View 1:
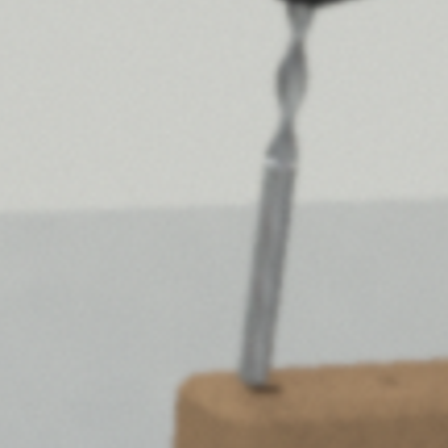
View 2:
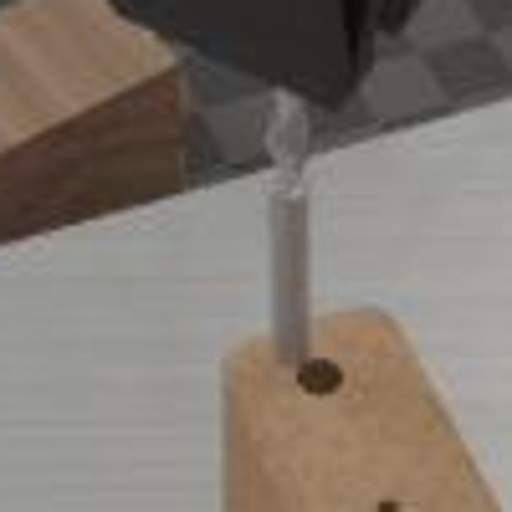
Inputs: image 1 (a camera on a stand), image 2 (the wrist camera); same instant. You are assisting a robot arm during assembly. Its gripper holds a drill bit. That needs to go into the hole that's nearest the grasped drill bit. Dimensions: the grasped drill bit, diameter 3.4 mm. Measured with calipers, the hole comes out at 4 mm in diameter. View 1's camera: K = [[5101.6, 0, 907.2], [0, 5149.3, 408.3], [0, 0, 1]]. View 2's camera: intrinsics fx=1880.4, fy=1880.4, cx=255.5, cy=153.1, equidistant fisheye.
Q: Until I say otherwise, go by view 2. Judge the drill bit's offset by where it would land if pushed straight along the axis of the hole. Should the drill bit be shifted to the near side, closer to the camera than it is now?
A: Yes
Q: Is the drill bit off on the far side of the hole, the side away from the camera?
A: Yes
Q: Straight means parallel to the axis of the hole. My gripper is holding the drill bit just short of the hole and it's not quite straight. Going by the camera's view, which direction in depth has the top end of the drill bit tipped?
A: Toward the camera
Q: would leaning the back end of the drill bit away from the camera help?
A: yes
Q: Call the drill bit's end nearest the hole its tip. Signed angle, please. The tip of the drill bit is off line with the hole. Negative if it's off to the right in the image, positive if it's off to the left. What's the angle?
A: -2°
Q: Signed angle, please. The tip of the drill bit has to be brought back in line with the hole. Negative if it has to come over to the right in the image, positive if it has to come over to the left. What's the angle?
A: 2°
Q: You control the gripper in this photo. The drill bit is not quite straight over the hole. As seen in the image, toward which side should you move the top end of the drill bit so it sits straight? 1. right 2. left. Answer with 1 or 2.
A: 1
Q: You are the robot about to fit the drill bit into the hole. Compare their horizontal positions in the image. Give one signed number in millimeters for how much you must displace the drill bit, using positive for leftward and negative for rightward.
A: -2.6 mm
